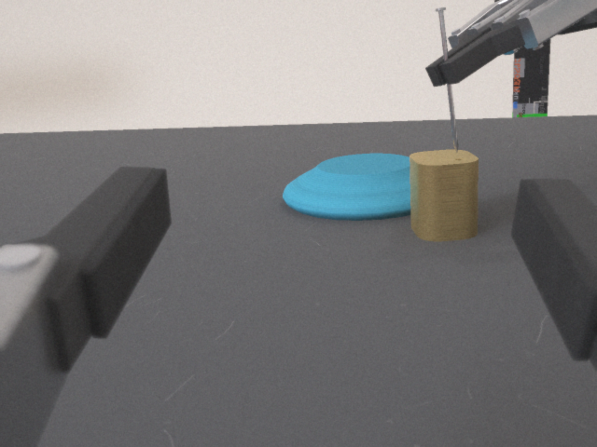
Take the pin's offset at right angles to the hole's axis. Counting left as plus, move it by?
-1.1 mm
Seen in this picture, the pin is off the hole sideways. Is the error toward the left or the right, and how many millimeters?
Toward the left, 1.1 mm
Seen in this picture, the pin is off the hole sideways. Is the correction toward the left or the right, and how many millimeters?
Toward the right, 1.1 mm
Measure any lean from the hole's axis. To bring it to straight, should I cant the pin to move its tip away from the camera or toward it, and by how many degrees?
Tip away from the camera, 5°
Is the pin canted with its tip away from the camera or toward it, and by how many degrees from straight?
Tip toward the camera, 5°
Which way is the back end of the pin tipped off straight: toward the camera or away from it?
The back end is tipped away from the camera.
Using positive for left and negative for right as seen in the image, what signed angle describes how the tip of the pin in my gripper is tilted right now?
-6°
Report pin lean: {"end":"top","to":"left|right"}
{"end":"top","to":"left"}
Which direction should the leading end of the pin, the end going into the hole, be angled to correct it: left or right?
left
